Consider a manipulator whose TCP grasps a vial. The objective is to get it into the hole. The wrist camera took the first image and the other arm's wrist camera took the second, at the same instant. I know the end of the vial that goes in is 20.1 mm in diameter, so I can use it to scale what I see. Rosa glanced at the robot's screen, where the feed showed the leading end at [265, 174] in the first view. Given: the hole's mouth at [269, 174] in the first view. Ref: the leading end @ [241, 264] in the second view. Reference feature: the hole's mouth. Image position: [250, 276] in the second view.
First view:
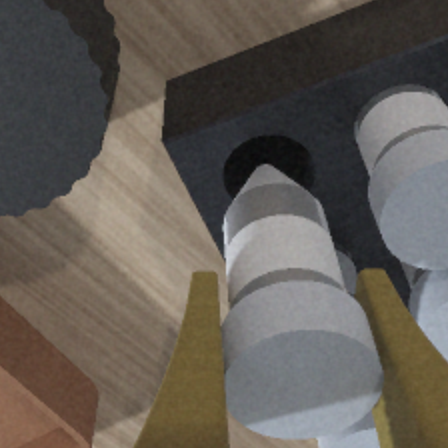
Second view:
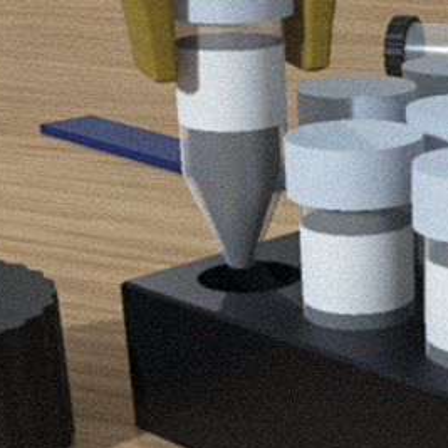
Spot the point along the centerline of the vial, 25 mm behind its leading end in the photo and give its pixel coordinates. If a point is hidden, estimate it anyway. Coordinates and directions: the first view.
[278, 247]
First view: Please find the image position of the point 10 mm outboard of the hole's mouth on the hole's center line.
[273, 200]
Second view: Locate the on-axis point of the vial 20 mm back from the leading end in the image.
[235, 162]
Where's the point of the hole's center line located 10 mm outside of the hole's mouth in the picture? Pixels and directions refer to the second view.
[246, 226]
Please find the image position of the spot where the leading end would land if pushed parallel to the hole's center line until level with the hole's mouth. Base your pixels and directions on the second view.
[242, 274]
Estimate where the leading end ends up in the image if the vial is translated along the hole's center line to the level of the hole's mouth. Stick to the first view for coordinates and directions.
[264, 168]
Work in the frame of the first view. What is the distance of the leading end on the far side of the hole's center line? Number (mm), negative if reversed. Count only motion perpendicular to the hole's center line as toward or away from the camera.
-1.8
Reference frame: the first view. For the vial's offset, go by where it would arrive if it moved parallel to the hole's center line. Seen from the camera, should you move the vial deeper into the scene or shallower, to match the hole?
Deeper
